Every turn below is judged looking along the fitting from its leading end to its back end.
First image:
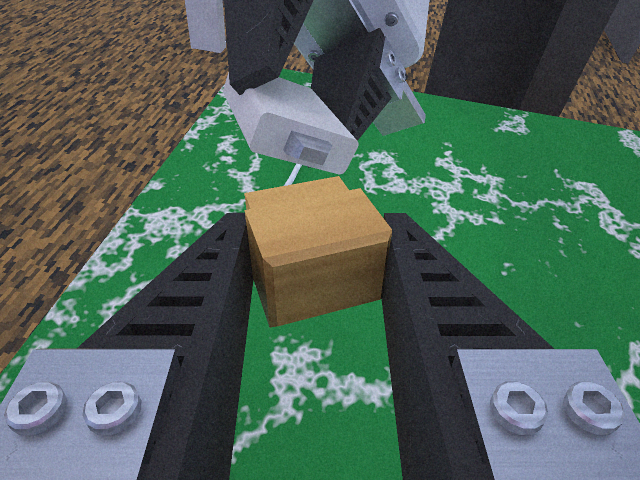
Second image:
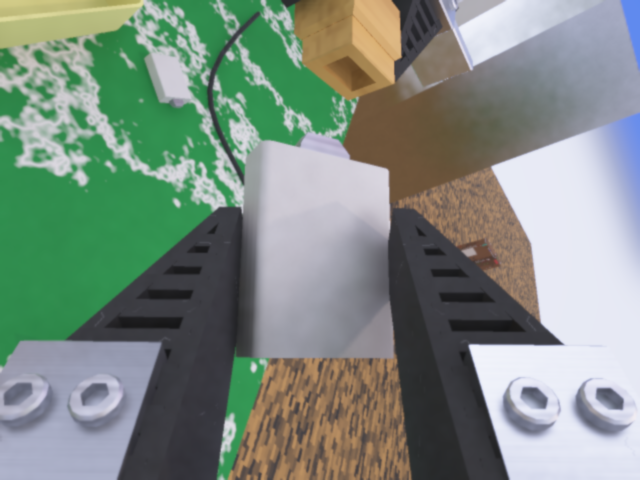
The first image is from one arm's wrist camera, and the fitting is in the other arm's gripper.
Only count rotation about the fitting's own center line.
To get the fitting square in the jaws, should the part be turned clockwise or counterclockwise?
Clockwise
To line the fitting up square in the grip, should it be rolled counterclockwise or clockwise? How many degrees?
Clockwise, 28°
